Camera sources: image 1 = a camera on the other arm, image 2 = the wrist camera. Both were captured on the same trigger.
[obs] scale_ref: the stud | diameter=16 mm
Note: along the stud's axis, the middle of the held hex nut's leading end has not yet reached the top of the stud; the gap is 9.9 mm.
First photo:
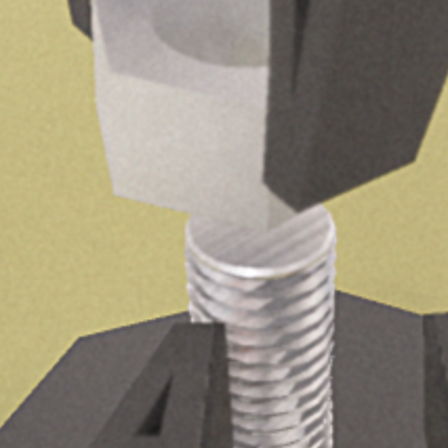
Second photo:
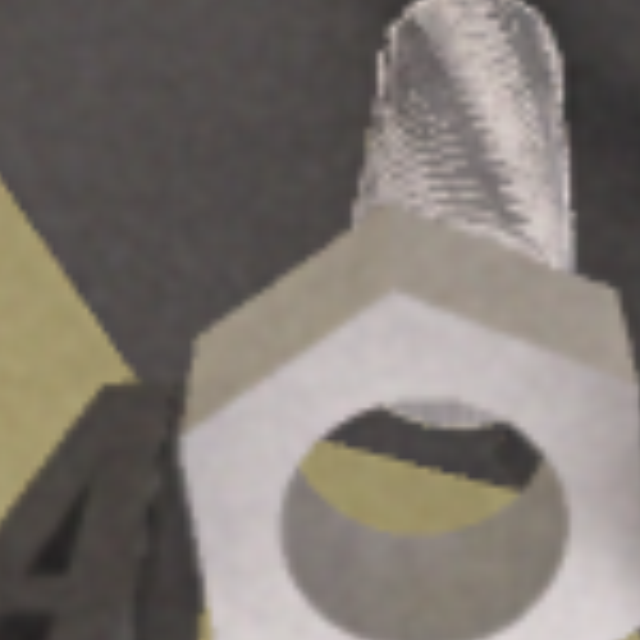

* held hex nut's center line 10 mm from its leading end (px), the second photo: (423, 497)
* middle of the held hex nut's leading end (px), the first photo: (236, 140)
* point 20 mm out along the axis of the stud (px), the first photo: (255, 56)
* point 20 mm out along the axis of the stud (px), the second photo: (448, 486)
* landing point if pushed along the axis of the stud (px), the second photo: (426, 346)
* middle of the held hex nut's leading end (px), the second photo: (420, 419)
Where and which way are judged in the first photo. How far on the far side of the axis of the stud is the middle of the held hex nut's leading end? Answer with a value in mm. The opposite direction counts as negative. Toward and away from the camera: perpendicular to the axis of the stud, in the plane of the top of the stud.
+1
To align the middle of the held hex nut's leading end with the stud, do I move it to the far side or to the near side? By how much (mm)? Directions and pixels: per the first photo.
1 mm to the near side
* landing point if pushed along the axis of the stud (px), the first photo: (238, 219)
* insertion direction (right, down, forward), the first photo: [-0.02, 0.78, 0.62]
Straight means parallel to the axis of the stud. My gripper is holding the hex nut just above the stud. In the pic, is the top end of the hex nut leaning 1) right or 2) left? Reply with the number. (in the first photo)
1
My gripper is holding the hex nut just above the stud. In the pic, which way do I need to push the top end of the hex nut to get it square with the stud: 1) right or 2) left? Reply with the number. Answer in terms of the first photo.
2
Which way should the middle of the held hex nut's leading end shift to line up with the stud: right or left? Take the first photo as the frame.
right
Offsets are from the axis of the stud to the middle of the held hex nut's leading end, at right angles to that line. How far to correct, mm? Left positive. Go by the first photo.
-2 mm
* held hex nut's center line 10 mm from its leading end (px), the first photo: (239, 53)
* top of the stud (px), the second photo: (456, 330)
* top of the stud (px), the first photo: (260, 225)
